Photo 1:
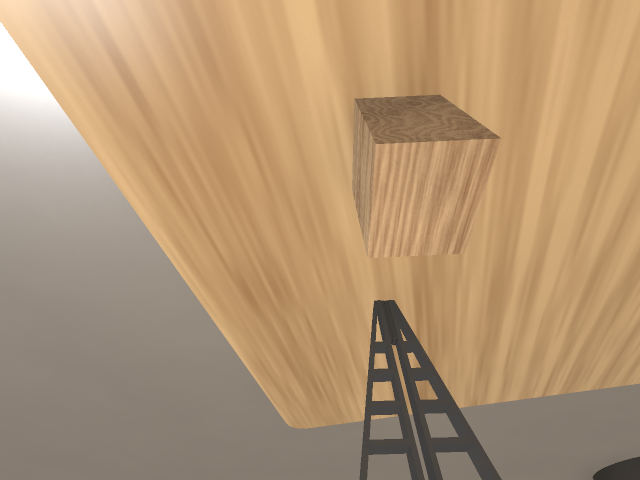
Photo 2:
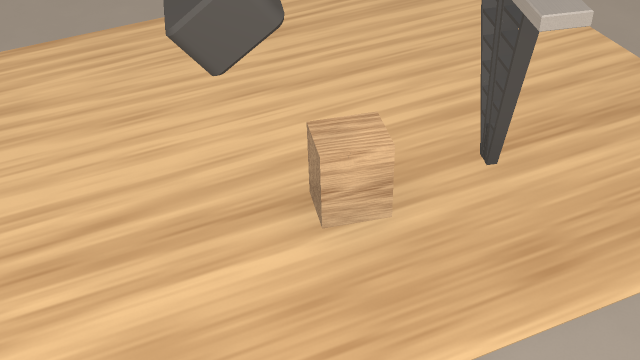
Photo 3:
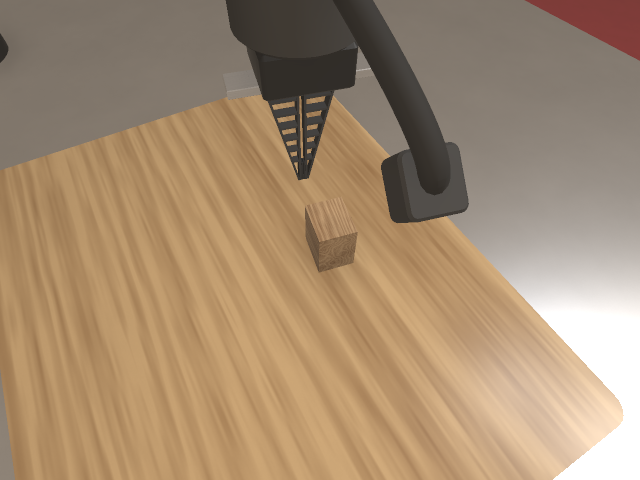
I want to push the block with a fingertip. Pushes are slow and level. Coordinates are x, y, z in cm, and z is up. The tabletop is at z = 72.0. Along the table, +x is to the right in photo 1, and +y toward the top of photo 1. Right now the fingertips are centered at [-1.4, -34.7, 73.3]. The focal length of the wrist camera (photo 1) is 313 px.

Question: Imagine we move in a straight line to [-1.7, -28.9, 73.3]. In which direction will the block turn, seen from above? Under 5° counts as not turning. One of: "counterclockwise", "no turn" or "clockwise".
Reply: no turn
